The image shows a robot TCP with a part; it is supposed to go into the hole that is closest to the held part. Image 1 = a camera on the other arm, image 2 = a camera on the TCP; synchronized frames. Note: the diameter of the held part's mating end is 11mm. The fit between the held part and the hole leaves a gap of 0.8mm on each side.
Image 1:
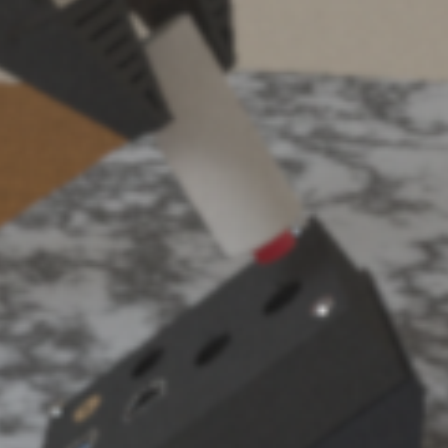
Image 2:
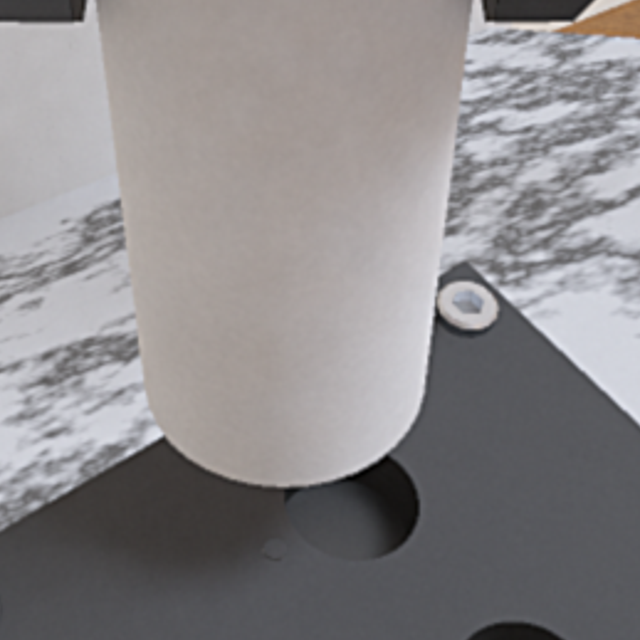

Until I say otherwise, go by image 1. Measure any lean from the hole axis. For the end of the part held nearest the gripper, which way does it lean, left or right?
right
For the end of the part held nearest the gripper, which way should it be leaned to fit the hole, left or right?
left
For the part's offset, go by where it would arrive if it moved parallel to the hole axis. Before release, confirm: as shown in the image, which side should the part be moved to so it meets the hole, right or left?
Left
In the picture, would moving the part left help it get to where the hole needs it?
Yes
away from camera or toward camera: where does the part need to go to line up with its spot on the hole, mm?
toward camera, 4 mm
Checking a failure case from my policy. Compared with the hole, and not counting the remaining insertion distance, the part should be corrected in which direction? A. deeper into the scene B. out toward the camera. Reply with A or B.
B
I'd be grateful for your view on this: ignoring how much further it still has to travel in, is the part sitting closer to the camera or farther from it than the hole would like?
farther
